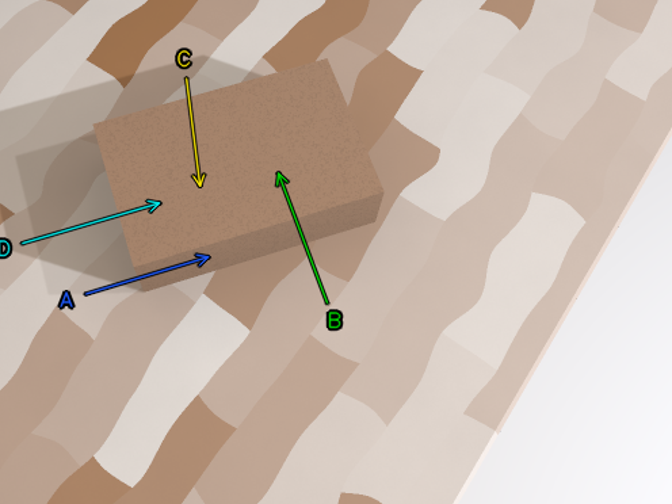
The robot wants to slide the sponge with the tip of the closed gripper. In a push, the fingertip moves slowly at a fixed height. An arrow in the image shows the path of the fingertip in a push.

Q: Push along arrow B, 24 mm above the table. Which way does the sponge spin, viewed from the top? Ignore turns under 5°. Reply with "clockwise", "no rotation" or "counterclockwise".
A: counterclockwise

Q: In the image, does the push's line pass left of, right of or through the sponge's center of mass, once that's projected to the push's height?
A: Right of it

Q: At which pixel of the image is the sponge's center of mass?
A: [236, 174]

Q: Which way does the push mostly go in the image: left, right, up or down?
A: up

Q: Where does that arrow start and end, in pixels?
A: From [327, 303] to [278, 173]
